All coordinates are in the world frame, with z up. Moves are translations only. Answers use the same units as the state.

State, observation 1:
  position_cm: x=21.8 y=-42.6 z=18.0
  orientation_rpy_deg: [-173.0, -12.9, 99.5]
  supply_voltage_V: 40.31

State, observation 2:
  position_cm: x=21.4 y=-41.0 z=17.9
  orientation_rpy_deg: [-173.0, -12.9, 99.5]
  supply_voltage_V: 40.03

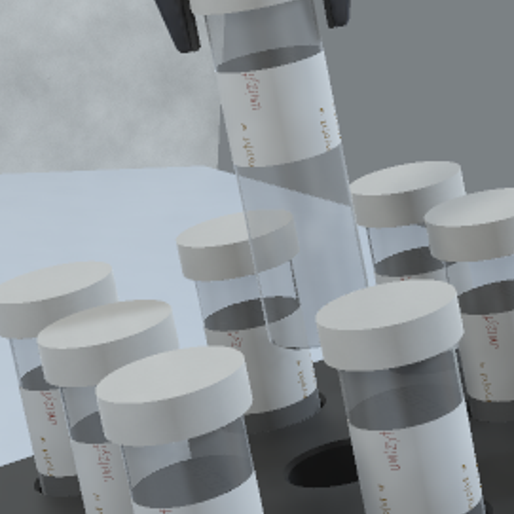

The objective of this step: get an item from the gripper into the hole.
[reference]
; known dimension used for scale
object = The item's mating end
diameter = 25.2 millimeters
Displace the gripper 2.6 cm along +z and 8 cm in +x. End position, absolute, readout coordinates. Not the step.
x=29.4 y=-41.0 z=20.5

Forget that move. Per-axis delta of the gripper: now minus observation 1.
x=-0.4 y=1.6 z=-0.1
